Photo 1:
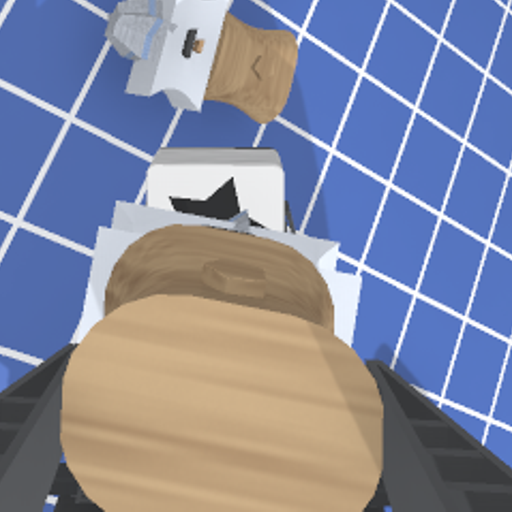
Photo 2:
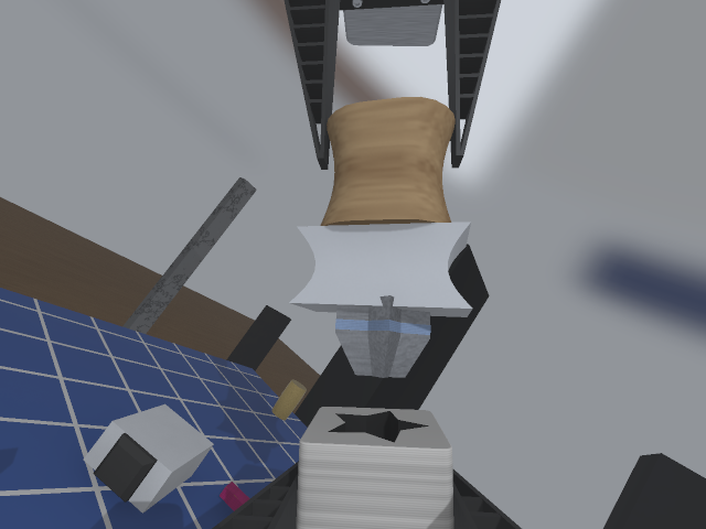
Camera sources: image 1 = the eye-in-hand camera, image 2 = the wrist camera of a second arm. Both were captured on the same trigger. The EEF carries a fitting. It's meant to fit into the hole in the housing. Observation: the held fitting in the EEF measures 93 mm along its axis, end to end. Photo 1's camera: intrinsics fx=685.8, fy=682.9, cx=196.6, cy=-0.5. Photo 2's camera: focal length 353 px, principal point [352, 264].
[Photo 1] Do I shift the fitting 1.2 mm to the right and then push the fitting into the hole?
No. That move goes the wrong way. Tilt the fitting's rear end 5° further from the camera, pivoting on its tip. Roll it 10° anticlockwise, as seen from its rear end. Shift the fitting 1.2 mm to the left. Then push it straight in.
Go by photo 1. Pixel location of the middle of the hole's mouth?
[215, 230]
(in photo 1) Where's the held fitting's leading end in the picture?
[217, 250]
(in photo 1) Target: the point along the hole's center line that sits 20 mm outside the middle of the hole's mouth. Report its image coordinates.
[212, 255]
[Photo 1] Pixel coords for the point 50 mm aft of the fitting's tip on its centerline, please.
[218, 316]
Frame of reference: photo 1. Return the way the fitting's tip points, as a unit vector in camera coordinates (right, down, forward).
[0.02, 0.08, 1.00]
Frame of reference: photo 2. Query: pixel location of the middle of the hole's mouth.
[375, 423]
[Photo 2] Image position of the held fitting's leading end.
[379, 375]
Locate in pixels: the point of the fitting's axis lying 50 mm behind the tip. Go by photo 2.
[385, 232]
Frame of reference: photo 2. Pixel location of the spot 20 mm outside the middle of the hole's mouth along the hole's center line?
[375, 361]
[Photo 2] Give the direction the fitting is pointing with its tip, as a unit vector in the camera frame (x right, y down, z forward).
[-0.06, 0.97, -0.23]
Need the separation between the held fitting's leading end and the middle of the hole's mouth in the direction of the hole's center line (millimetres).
15.4 mm
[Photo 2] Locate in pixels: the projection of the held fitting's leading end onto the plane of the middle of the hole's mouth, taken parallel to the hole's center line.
[378, 424]
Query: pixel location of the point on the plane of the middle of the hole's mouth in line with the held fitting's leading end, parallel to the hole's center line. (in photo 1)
[218, 231]
